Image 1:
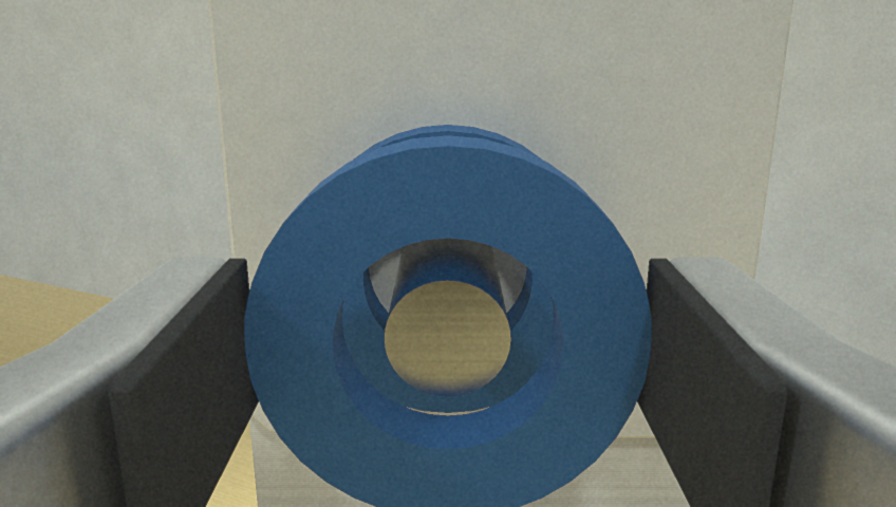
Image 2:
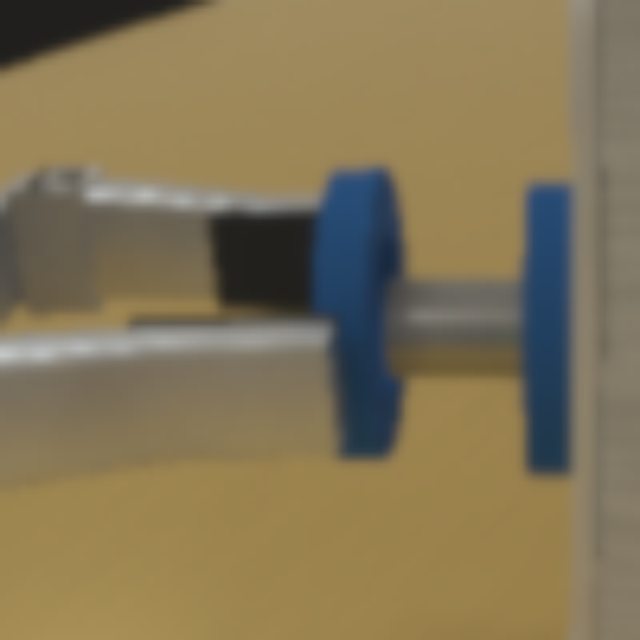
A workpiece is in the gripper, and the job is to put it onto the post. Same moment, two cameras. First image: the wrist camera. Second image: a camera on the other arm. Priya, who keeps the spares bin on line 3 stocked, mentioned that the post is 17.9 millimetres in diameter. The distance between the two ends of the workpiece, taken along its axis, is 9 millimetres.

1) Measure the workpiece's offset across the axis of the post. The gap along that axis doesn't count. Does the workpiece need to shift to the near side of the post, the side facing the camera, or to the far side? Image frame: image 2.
far
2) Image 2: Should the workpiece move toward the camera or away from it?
away
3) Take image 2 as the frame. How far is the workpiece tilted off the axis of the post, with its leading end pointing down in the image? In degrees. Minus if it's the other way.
0
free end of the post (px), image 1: (447, 340)
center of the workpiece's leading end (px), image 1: (448, 322)
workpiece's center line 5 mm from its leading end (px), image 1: (448, 336)
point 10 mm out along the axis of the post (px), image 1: (447, 372)
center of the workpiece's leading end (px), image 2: (389, 313)
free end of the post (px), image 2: (391, 328)
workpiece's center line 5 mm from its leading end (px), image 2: (361, 314)
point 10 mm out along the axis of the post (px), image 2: (336, 328)
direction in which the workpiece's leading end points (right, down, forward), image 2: [0.98, 0.02, -0.18]
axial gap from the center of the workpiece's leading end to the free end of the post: 0.2 mm
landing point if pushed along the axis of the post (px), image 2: (390, 313)
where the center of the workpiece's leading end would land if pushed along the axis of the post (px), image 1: (448, 321)
